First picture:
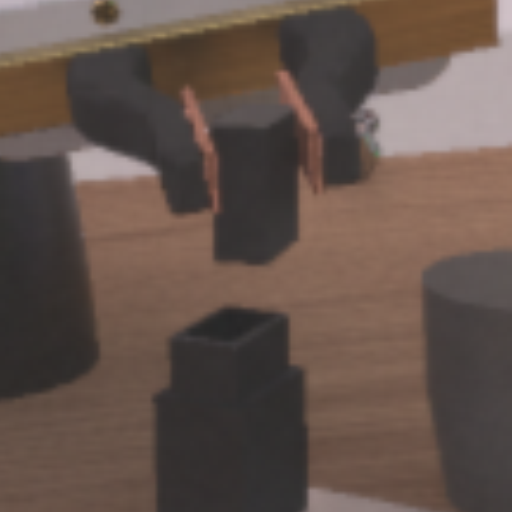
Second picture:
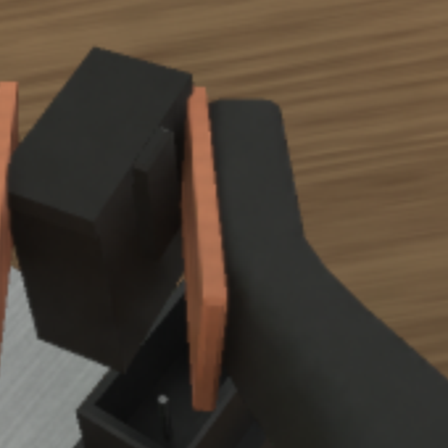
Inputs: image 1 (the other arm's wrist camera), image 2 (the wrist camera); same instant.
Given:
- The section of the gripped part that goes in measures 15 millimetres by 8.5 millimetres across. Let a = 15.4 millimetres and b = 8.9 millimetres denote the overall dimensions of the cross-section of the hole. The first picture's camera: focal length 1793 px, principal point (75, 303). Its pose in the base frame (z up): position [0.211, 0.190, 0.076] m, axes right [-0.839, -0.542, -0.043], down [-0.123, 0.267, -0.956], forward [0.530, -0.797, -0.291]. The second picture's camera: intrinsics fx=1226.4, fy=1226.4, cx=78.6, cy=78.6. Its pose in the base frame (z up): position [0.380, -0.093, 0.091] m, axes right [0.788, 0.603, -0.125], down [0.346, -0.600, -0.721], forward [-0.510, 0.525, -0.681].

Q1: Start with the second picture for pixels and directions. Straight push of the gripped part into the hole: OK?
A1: No. Turn the gripped part 8° clockwise, as seen from its top. Move the gripped part 4 mm to the right and 1 mm toward the viewer. Then push it straight in.
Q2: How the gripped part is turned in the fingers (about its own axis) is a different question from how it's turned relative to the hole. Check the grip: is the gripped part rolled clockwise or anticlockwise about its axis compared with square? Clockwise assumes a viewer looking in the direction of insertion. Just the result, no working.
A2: Clockwise
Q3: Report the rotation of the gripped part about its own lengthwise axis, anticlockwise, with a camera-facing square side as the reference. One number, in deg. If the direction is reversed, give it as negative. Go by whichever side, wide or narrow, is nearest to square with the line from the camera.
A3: -35
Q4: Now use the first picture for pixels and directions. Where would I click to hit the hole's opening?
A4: (229, 323)
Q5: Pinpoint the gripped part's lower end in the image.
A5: (257, 251)
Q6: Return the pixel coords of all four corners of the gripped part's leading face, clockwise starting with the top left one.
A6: (213, 262), (247, 237), (299, 241), (268, 266)
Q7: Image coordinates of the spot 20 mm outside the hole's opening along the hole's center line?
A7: (227, 197)
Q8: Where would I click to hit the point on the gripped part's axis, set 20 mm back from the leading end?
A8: (255, 122)
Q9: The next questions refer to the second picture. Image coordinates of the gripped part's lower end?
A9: (121, 292)
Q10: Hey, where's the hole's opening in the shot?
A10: (179, 367)
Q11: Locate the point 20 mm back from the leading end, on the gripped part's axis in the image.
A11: (95, 137)
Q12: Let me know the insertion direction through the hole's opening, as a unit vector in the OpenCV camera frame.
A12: [0.12, 0.72, 0.68]
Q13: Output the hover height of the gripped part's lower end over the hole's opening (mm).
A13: 11 mm
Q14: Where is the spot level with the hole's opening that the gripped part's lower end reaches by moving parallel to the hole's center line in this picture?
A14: (133, 364)
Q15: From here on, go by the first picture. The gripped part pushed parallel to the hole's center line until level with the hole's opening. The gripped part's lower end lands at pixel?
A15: (258, 323)
